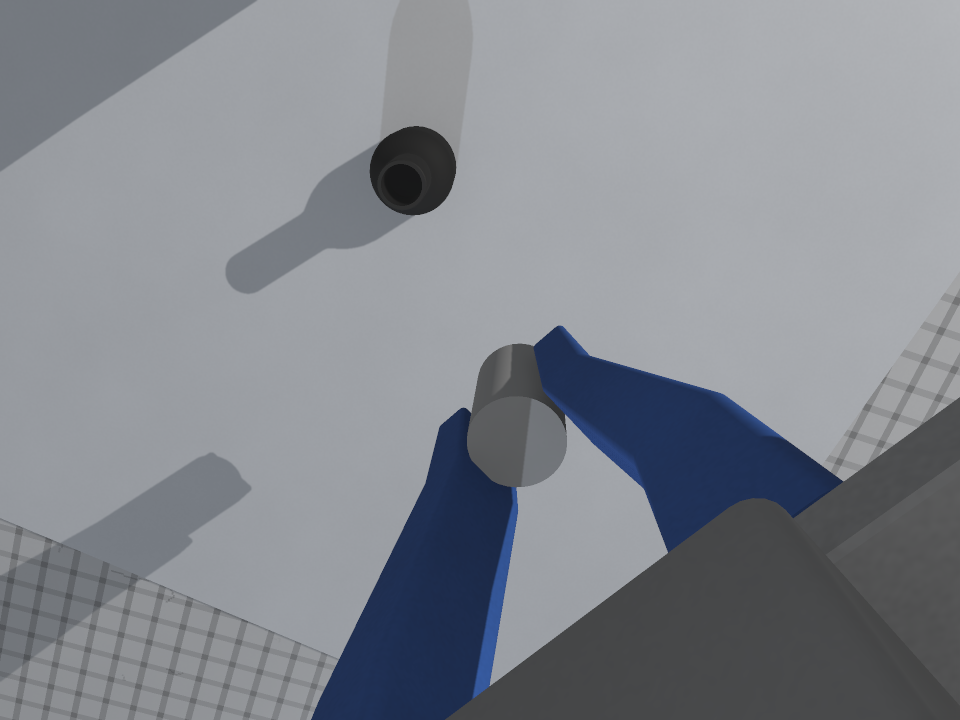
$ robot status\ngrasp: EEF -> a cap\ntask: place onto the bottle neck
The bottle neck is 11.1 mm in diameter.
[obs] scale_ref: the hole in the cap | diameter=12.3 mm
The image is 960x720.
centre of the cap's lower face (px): (519, 383)
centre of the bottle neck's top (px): (401, 185)
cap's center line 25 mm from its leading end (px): (517, 438)
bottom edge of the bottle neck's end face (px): (402, 210)
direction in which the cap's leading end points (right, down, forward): [0.06, -0.34, 0.94]
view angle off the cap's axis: 21 degrees
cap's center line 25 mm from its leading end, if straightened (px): (526, 435)
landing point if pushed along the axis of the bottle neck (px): (512, 331)
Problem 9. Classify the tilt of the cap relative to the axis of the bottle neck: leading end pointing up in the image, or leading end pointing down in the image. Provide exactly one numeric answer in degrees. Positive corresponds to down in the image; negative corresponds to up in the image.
-1
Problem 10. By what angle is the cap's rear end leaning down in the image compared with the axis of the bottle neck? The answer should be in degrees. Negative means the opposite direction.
1
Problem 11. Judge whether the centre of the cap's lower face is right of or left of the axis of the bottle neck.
right
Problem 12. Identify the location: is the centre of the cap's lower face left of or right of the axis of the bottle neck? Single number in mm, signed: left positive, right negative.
-25
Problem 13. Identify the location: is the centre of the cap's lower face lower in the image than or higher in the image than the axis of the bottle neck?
lower
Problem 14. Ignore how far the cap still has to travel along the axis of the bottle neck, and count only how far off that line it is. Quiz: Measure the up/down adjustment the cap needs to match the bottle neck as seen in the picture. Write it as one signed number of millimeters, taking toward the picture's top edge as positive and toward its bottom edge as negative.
+34 mm
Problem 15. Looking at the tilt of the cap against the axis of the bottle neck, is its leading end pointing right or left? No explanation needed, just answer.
right
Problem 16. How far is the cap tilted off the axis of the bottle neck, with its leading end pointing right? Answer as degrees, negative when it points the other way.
4
